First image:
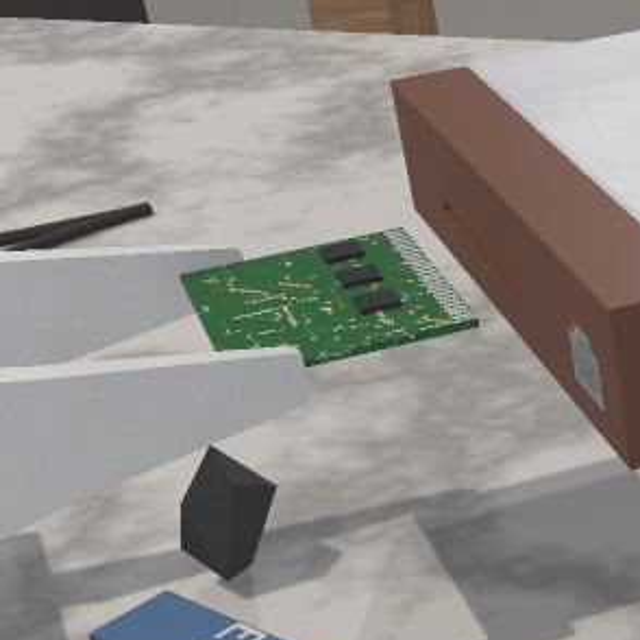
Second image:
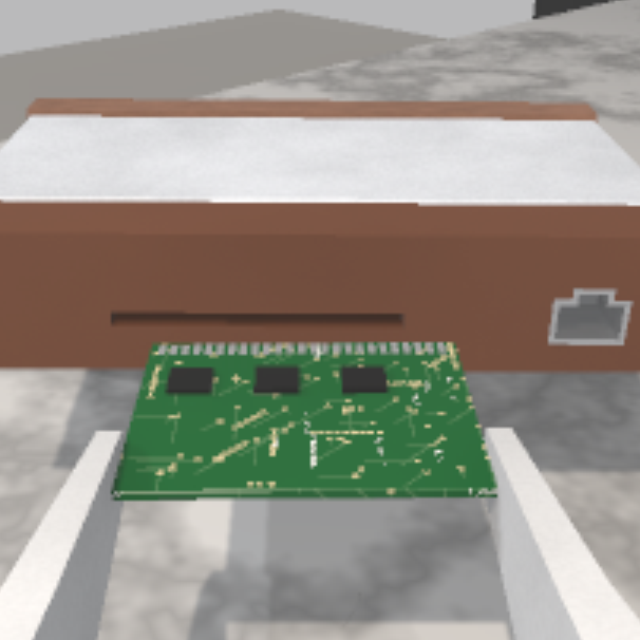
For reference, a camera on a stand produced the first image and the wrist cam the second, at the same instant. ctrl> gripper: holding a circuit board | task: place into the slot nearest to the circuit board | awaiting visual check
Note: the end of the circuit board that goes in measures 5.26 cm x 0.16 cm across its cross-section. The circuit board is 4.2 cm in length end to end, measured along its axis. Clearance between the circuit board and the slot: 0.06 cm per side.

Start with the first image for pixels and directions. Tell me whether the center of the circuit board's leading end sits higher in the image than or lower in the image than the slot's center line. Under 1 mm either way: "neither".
Lower
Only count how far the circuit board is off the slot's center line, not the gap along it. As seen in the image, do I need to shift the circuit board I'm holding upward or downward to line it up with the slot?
upward
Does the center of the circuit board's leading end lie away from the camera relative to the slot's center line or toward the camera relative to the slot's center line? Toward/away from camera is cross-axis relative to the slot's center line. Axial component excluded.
Toward
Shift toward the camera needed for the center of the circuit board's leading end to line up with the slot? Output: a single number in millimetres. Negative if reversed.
-7.9
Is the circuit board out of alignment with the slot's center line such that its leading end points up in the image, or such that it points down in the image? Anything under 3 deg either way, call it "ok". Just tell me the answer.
ok
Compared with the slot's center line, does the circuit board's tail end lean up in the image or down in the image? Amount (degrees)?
0.0 deg
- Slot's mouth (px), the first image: [481, 248]
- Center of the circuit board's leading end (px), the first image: [439, 274]
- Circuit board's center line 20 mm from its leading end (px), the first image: [329, 298]
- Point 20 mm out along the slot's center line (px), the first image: [375, 271]
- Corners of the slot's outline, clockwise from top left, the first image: [441, 197], [522, 289], [525, 304], [444, 211]
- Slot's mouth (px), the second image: [257, 320]
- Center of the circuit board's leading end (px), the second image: [303, 346]
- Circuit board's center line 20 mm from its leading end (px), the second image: [303, 407]
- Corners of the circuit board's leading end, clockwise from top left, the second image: [156, 343], [450, 341], [450, 349], [156, 351]
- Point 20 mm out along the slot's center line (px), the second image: [252, 375]
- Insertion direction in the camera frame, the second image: [0.00, -0.48, 0.88]
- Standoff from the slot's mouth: 10.3 mm
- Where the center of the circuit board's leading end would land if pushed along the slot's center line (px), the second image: [303, 319]
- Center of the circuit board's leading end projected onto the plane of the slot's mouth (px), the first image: [493, 261]
